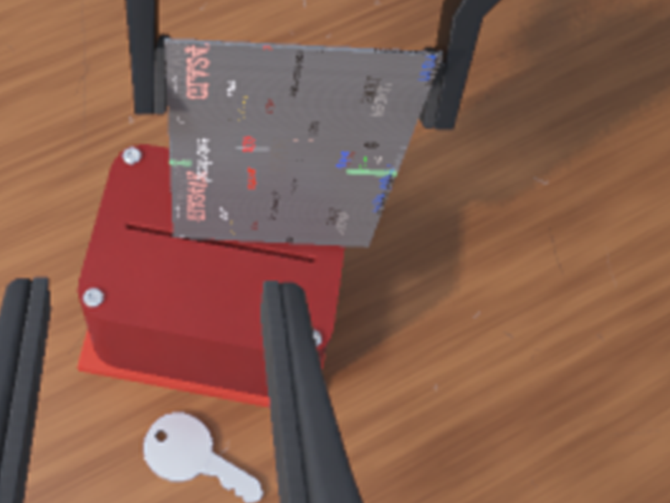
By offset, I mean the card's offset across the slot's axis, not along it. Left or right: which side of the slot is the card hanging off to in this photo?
right
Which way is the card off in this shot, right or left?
It's off to the right.
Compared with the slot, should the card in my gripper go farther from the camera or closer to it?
It should go farther from the camera.
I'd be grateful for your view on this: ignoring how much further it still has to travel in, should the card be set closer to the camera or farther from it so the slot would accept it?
farther
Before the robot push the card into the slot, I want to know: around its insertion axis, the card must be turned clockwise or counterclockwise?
Clockwise
